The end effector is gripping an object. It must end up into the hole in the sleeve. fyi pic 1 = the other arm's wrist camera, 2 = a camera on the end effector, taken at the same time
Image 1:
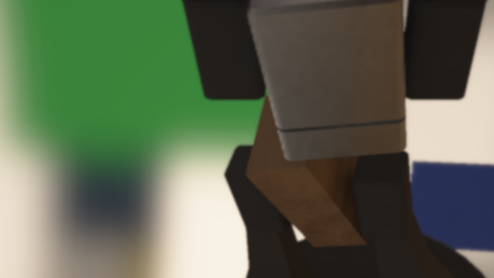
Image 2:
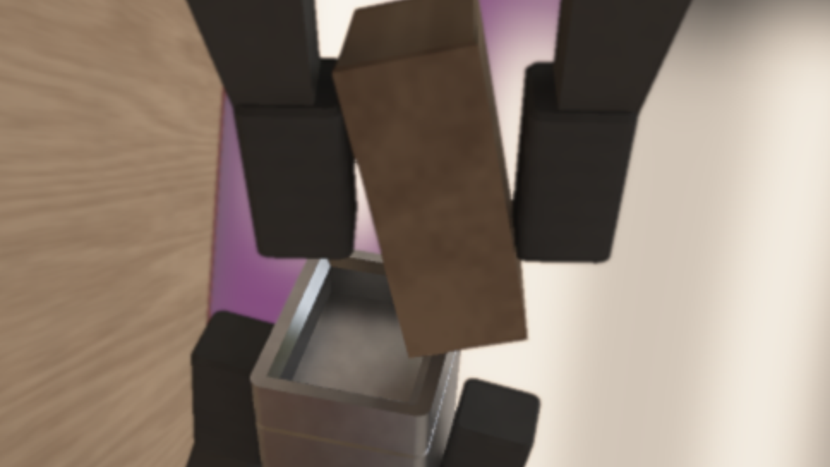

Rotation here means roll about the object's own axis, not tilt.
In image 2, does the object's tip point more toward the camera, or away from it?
Away
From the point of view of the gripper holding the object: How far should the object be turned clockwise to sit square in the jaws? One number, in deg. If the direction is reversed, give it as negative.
-1
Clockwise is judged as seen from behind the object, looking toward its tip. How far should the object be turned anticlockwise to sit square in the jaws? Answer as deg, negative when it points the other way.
1
